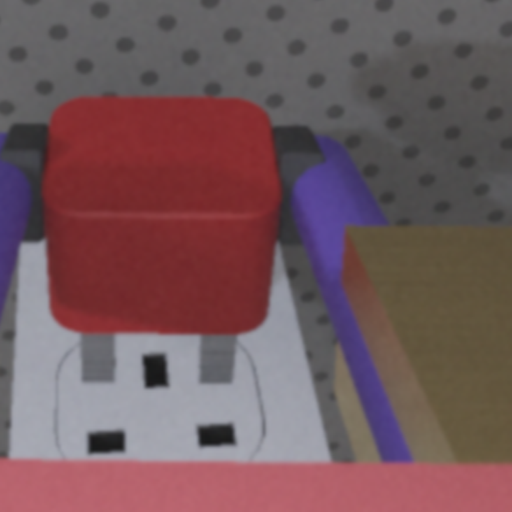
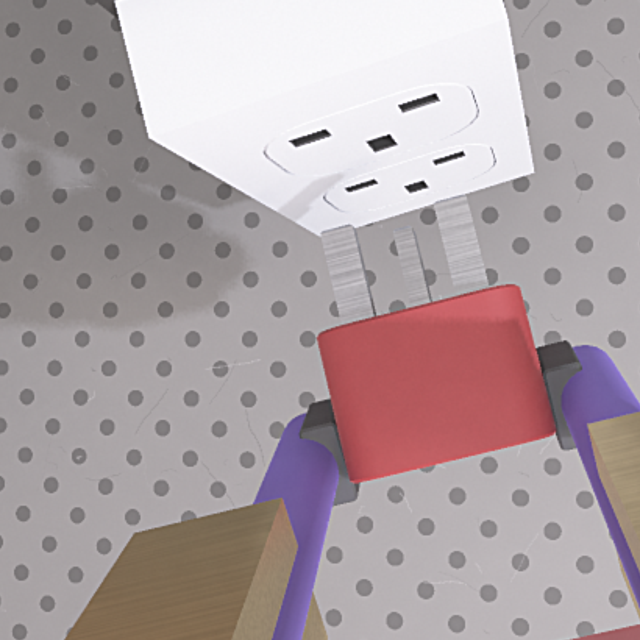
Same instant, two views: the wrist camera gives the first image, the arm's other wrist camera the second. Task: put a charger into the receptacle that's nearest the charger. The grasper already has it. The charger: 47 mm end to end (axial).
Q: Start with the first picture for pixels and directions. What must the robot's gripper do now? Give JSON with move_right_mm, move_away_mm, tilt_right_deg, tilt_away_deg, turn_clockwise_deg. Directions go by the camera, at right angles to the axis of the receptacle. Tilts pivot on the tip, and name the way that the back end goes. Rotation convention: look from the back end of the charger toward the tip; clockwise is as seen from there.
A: {"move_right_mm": 0.0, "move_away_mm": 0.0, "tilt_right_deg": -2, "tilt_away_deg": 0, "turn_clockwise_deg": -4}
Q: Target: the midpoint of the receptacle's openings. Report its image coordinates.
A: [157, 399]
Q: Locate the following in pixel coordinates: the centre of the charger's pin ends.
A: [156, 336]
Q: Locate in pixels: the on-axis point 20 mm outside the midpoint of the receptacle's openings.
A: [156, 333]
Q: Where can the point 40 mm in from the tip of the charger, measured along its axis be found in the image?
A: [160, 182]
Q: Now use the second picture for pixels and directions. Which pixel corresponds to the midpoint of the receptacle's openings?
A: [374, 133]
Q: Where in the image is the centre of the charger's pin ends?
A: [399, 223]
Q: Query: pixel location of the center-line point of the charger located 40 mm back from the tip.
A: [447, 419]
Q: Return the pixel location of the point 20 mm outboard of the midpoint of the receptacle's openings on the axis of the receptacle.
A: [400, 228]
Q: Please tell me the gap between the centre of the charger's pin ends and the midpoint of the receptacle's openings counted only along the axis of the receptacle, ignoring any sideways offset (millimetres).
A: 19.1 mm
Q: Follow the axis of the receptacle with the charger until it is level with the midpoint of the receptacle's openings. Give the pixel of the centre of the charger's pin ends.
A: [374, 133]
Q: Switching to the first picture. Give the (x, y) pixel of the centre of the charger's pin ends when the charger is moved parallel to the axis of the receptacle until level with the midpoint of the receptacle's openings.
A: [157, 399]
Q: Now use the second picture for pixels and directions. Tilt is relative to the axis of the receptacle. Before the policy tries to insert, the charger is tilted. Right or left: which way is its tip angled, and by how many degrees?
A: Right, 1.7 degrees
